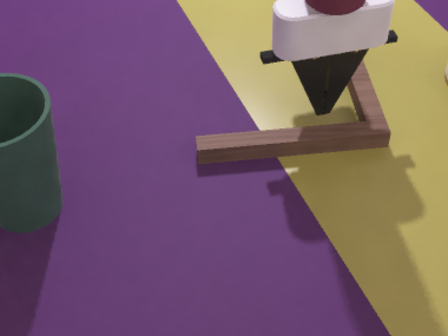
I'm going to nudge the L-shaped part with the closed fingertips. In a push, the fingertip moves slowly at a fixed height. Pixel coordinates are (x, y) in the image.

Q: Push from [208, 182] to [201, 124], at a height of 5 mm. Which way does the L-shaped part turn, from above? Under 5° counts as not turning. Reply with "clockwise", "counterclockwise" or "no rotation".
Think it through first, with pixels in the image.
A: In the image, it goes mostly up.
The center of mass is at [321, 117].
The push's line passes left of the center of mass.
Pushing up, left of the center of mass, turns it clockwise.
Answer: clockwise
